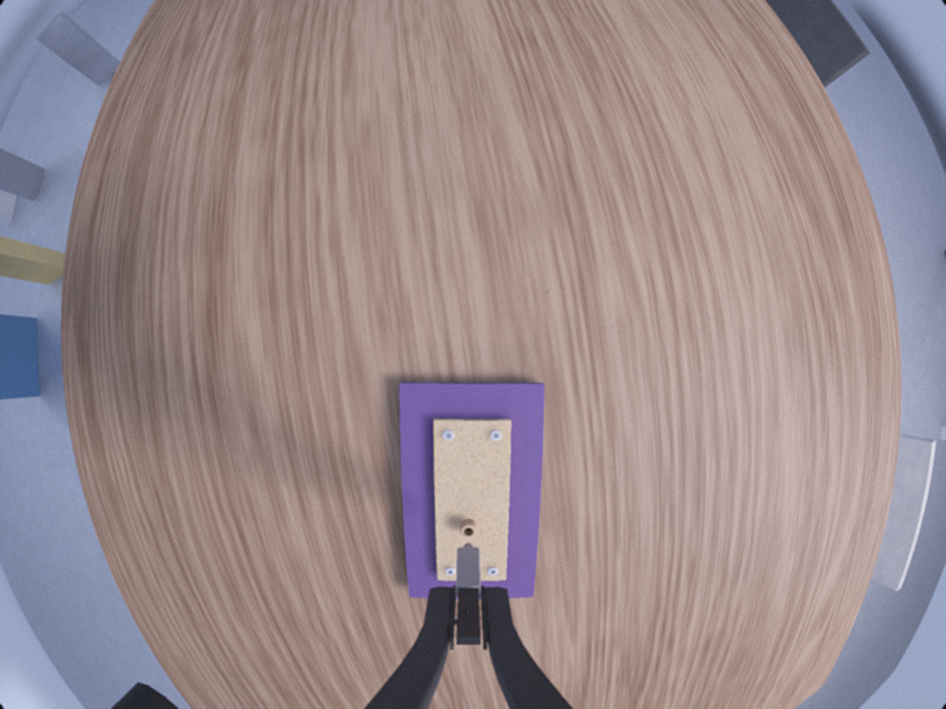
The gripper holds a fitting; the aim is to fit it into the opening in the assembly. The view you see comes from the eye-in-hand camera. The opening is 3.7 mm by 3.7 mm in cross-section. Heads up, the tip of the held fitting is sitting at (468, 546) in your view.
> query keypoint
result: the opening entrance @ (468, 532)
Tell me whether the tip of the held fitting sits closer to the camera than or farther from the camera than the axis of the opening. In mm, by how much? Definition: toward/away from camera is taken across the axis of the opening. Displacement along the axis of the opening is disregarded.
0 mm
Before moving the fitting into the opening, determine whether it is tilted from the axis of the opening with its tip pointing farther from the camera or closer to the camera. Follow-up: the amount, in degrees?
0.0°
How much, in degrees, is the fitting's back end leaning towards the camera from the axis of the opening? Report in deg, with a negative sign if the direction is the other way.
0.0
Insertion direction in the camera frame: [-0.01, 0.01, 1.00]
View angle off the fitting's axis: 29.5°
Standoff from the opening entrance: 11 mm
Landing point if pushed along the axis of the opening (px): (468, 532)
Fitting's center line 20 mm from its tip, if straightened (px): (468, 578)
